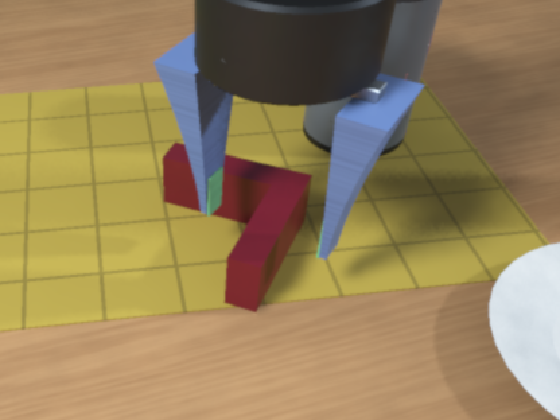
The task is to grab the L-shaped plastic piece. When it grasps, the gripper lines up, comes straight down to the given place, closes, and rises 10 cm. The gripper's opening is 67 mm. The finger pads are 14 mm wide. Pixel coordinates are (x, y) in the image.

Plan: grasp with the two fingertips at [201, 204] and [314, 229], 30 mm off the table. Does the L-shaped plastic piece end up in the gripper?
Yes
